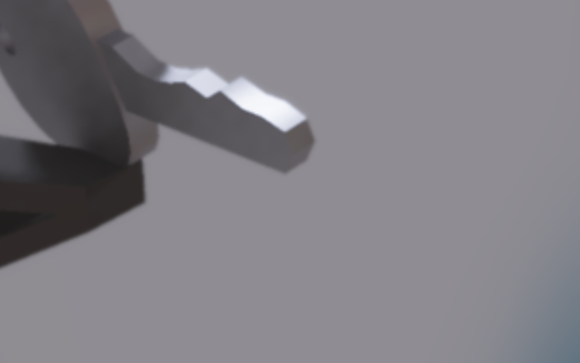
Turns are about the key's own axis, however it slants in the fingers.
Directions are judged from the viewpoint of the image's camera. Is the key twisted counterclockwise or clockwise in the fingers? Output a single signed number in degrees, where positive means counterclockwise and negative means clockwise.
18
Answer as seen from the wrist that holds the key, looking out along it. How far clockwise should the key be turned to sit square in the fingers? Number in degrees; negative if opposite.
-18
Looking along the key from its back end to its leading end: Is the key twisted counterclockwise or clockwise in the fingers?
clockwise
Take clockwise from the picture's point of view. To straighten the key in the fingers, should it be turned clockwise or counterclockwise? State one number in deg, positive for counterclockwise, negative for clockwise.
-18
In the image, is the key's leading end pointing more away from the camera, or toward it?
toward
